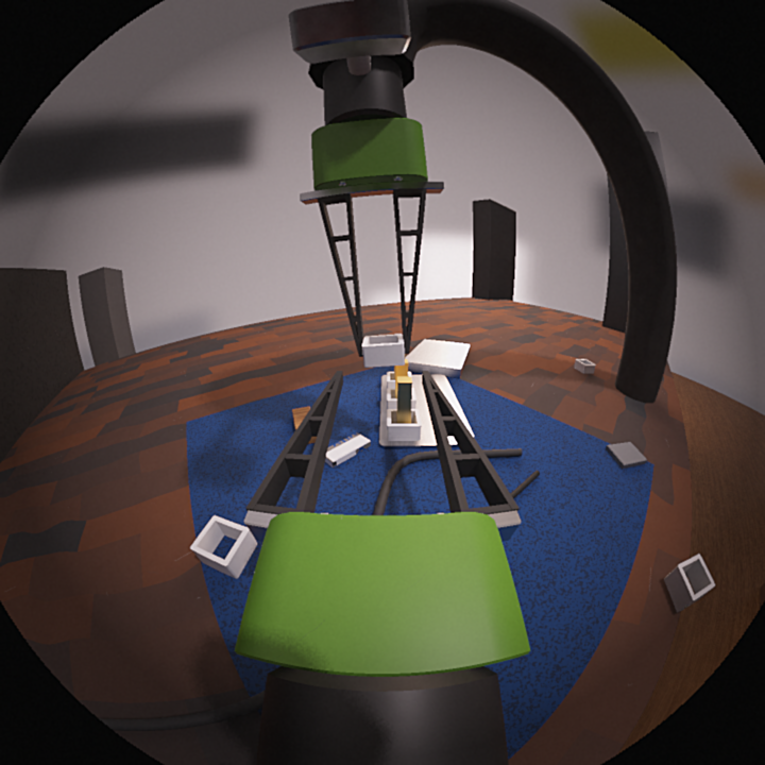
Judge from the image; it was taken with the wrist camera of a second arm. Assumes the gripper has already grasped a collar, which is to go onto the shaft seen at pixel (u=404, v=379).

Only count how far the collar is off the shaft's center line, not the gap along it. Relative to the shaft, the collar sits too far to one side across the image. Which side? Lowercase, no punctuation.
left
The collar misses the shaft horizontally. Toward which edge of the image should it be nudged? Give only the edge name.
right
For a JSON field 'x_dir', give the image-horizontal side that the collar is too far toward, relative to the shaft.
left
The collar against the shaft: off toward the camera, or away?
toward the camera
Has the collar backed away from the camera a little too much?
No
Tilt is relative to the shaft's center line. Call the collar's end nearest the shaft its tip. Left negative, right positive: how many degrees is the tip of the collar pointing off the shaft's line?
3°
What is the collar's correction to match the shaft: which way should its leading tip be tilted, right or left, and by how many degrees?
Left, 3 degrees
